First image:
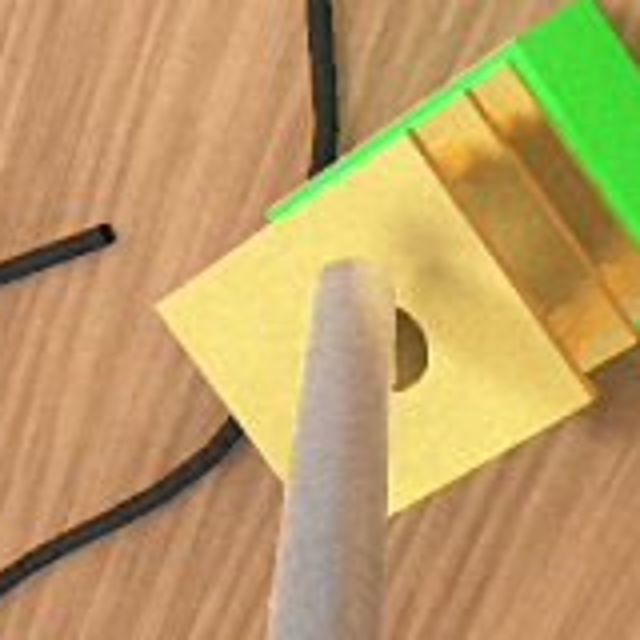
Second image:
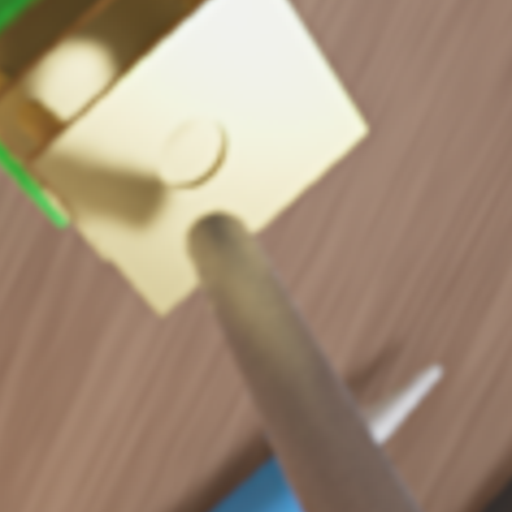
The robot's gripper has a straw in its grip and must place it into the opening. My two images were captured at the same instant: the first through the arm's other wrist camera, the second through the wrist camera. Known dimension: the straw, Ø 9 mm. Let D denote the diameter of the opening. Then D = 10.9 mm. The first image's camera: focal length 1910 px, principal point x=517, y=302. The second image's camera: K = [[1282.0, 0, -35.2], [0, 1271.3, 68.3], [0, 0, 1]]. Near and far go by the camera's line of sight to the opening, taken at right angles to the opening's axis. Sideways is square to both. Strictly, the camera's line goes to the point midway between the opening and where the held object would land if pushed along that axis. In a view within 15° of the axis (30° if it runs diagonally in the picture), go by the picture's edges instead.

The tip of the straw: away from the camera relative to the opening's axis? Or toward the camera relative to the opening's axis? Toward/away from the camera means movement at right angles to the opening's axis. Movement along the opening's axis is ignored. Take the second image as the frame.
away
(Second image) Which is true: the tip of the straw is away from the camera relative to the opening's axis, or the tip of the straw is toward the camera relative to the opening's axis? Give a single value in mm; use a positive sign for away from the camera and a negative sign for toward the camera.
5.8
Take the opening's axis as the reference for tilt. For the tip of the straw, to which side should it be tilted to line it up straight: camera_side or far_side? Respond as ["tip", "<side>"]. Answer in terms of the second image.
["tip", "camera_side"]
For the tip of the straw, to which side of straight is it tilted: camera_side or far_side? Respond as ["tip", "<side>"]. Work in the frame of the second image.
["tip", "far_side"]
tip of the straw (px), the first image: x=353, y=295
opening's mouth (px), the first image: x=382, y=347
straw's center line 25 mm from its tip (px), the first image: x=341, y=430
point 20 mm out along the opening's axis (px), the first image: x=302, y=422
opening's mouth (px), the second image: x=194, y=153
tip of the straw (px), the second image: x=217, y=241
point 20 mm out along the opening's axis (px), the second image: x=280, y=219
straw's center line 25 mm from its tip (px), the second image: x=260, y=322
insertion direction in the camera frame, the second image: [-0.37, -0.34, 0.86]
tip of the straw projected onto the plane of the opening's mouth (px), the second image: x=186, y=214
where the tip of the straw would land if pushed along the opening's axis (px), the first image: x=384, y=269
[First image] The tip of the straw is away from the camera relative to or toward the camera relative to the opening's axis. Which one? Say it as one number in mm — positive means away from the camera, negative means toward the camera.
-6.8
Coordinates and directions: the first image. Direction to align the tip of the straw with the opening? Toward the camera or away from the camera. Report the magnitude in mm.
6.8 mm away
